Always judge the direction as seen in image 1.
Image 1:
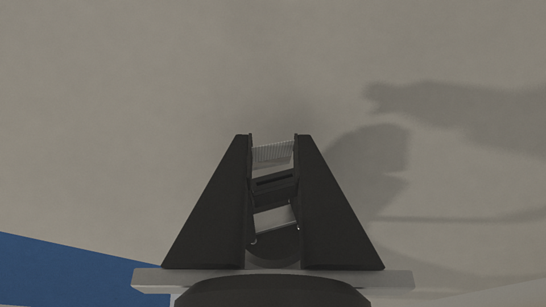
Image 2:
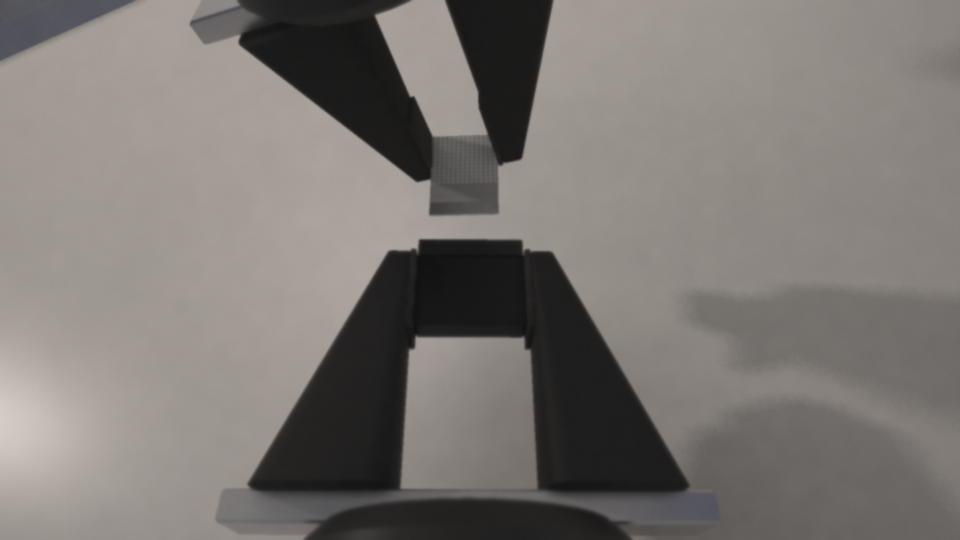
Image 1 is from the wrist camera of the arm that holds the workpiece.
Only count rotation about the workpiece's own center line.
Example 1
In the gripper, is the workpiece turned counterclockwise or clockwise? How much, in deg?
counterclockwise, 13°

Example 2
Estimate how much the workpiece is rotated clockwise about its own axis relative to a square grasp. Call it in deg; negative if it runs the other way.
-13

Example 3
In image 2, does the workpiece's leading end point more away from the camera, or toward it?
toward

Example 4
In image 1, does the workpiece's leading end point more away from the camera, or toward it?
away
